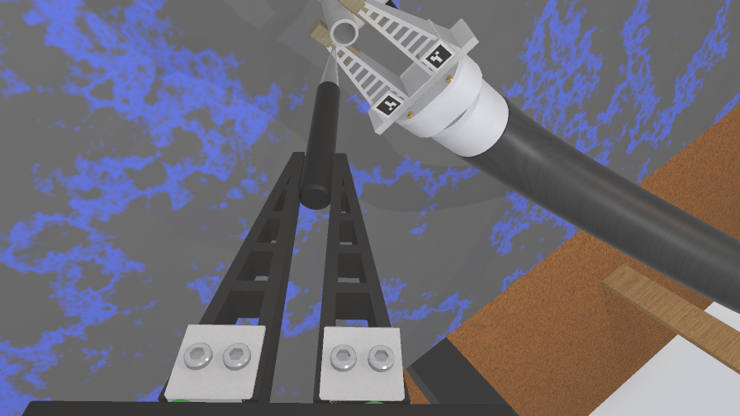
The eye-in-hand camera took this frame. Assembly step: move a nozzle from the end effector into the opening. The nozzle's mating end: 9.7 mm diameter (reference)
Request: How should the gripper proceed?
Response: Swing the nozzle's back end 8° to the right and 11° away from the viewer, pivoting on its tip. Move the nozzle 8 mm to the right and 5 mm toward the viewer. Then guide it straight in.
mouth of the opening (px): [344, 33]
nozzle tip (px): [334, 47]
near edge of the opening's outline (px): [341, 23]
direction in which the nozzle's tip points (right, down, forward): [-0.01, -0.65, 0.76]
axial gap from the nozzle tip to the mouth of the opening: 1 mm
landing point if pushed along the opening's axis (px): [333, 46]
